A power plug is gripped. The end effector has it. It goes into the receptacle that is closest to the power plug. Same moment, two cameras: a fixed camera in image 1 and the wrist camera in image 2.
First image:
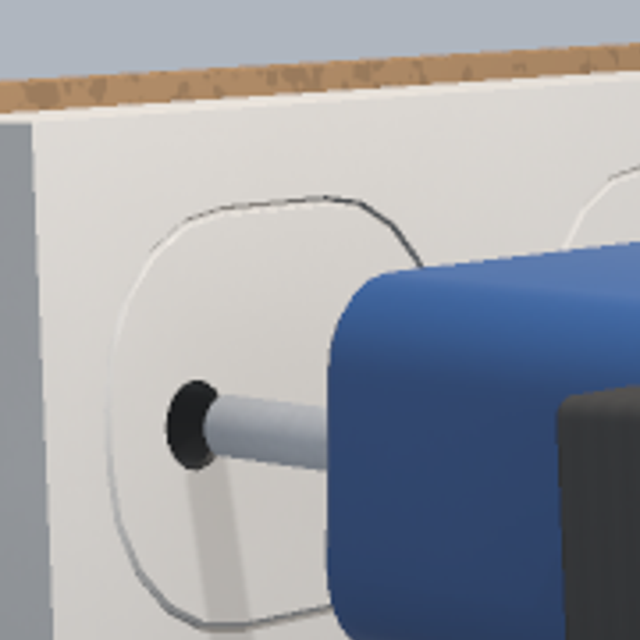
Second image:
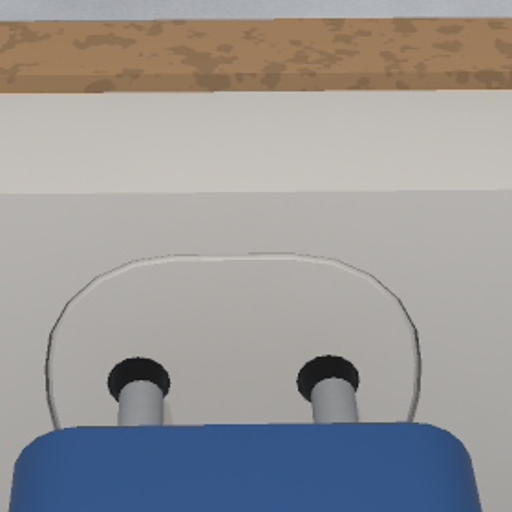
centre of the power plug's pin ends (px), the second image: (237, 393)
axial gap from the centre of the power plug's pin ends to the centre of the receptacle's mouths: 1.9 mm
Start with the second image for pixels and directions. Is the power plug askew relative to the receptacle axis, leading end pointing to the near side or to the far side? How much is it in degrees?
4° to the near side
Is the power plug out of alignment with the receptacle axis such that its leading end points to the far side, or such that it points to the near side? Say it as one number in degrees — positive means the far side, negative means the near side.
-4
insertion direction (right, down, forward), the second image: [-0.02, -0.44, 0.90]
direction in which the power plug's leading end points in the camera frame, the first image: [-0.74, -0.04, 0.68]
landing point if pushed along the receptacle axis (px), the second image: (236, 381)
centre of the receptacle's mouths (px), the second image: (233, 382)
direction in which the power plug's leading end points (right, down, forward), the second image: [-0.02, -0.50, 0.87]
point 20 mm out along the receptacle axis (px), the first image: (506, 422)
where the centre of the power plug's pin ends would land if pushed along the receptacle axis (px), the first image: (287, 409)
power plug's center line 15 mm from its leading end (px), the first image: (474, 432)
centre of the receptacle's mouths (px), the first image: (284, 411)
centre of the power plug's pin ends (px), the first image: (307, 410)
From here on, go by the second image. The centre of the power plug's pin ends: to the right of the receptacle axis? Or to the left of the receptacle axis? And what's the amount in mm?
0.3 mm right
